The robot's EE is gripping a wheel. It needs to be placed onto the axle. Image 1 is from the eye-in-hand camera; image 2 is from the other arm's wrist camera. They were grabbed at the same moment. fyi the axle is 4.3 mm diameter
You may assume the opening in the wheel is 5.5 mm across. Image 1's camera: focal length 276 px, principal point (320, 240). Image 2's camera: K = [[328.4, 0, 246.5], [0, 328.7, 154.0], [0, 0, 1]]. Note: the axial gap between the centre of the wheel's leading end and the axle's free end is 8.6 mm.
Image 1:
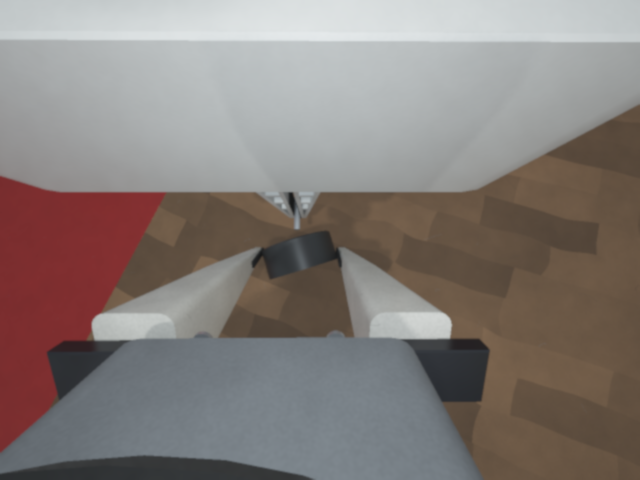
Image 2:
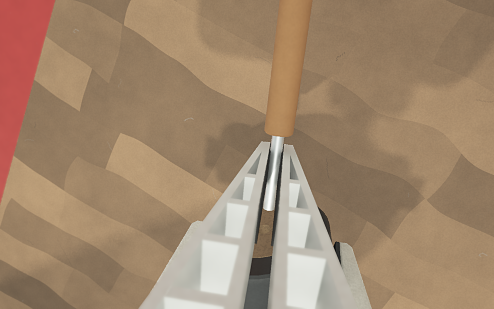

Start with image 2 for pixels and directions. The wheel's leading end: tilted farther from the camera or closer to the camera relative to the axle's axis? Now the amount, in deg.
closer, 7°
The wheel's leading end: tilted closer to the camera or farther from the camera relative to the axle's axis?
closer
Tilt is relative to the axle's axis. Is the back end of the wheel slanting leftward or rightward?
It slants rightward.
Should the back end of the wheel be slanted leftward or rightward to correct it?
It should be slanted leftward.
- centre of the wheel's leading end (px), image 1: (295, 241)
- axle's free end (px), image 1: (297, 229)
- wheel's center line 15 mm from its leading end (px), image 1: (302, 262)
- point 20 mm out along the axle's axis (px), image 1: (296, 257)
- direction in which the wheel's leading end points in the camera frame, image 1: [-0.29, -0.95, 0.08]
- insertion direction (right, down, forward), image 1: [0.00, -0.98, 0.22]
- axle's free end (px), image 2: (268, 208)
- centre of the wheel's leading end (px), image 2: (264, 229)
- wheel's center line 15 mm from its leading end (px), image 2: (271, 259)
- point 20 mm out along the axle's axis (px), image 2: (262, 253)
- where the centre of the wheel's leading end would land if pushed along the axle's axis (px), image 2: (266, 208)
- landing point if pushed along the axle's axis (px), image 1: (296, 229)
